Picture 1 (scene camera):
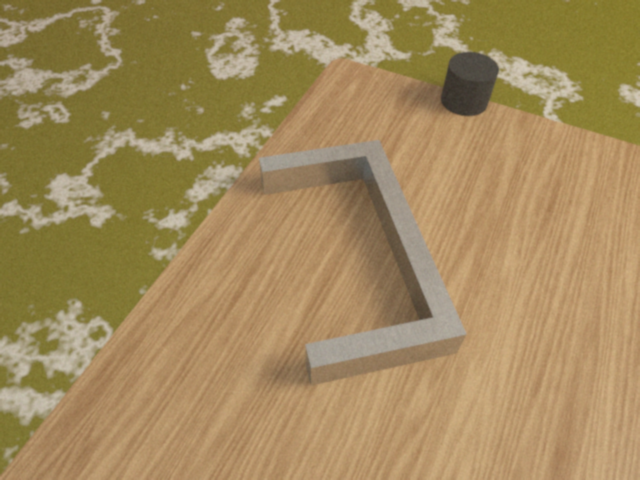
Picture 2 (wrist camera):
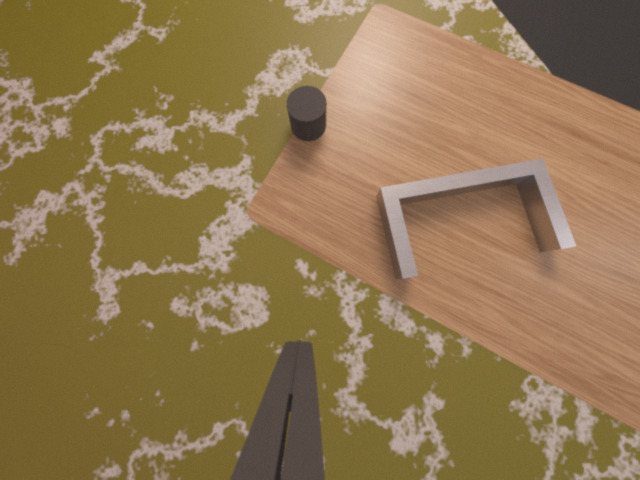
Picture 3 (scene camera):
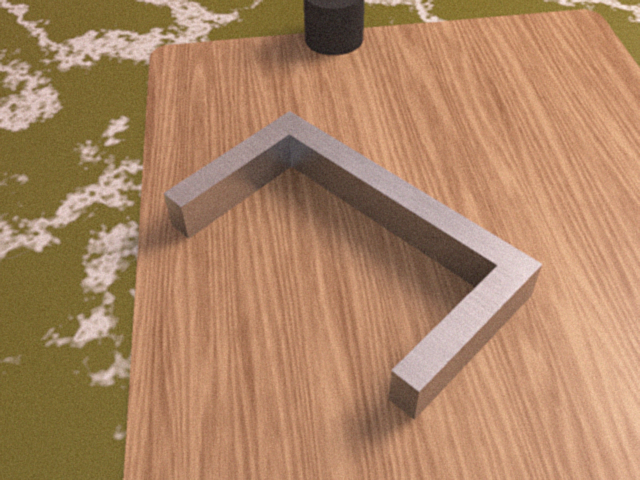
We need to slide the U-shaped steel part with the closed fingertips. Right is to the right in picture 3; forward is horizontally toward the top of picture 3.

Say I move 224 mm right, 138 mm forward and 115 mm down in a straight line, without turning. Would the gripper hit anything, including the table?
No
